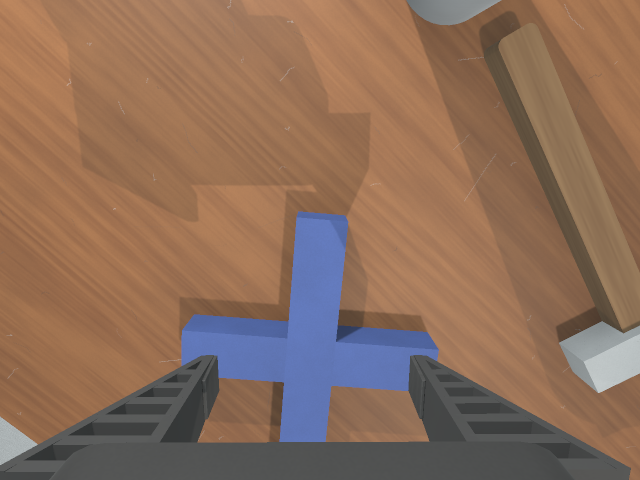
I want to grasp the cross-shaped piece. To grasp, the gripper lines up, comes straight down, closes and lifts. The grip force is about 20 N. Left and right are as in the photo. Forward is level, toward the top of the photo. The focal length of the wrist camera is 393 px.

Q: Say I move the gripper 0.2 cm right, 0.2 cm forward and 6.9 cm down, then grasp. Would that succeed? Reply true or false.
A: false

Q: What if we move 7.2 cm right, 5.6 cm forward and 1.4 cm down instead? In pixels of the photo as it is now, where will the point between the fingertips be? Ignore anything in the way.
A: (497, 222)

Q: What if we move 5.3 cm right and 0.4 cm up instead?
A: (454, 377)

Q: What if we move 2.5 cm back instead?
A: (315, 429)

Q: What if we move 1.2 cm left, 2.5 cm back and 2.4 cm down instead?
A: (287, 393)
